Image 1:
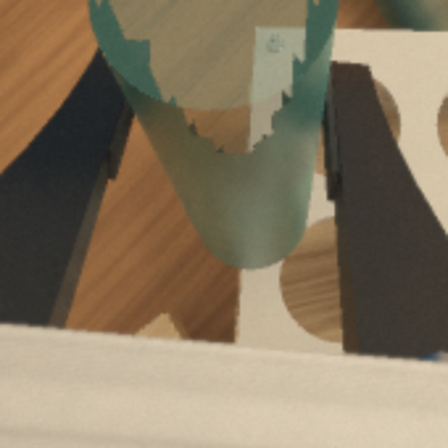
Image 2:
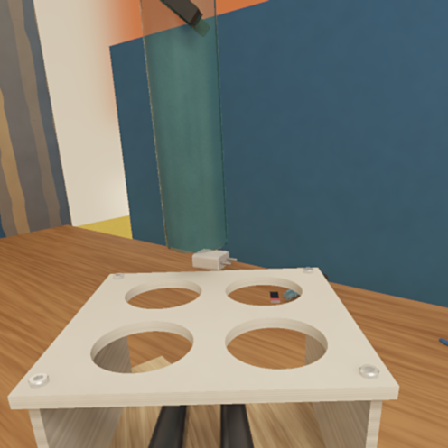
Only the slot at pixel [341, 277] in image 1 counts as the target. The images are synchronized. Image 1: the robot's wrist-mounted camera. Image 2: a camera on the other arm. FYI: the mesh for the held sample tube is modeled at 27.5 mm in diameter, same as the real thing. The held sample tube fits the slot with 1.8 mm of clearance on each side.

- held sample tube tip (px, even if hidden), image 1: [251, 212]
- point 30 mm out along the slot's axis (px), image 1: [345, 259]
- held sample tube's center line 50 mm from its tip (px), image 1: [243, 163]
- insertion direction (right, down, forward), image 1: [0.02, 0.40, 0.92]
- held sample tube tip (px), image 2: [197, 244]
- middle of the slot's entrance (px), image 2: [163, 293]
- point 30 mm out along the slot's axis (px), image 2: [156, 220]
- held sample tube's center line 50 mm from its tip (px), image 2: [187, 126]
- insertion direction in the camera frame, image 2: [0.03, 0.94, 0.34]
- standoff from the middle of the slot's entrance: 13.7 mm
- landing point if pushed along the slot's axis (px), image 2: [199, 273]
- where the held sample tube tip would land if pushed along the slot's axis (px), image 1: [255, 223]
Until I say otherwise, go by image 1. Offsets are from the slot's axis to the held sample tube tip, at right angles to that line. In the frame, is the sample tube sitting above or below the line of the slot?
Above
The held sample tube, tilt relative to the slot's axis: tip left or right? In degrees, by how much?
left, 1.8 deg
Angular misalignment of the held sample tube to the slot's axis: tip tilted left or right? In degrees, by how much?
left, 1.8 deg
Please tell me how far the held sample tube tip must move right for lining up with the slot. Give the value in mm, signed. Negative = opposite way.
21.9
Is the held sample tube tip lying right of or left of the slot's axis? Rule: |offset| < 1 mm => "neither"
left
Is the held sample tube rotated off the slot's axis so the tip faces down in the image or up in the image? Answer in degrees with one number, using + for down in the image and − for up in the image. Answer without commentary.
-0.9
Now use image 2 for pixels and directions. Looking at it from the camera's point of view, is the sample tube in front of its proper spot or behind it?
behind
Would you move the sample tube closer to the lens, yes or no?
Yes
